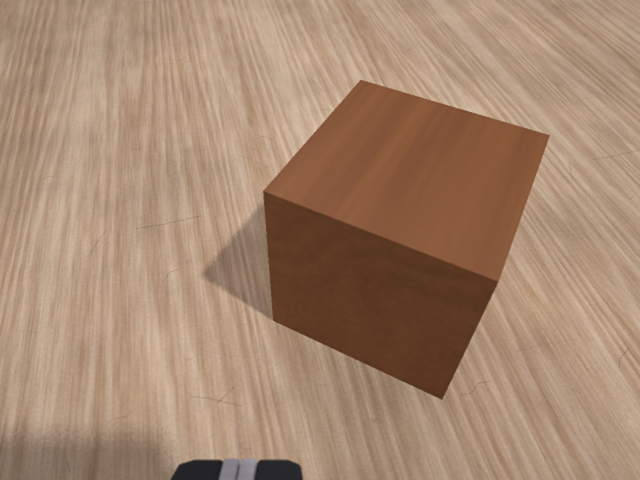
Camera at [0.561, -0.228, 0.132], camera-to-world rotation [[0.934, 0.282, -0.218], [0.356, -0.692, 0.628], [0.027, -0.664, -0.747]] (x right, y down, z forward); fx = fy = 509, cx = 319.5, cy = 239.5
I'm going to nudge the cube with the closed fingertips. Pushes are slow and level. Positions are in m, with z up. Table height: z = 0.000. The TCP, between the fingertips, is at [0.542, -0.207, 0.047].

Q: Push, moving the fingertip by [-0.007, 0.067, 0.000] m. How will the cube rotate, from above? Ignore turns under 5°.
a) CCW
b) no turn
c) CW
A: c

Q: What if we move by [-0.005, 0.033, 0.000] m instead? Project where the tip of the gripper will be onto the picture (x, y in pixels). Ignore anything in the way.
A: [292, 300]

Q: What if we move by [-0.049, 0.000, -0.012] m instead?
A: [22, 395]
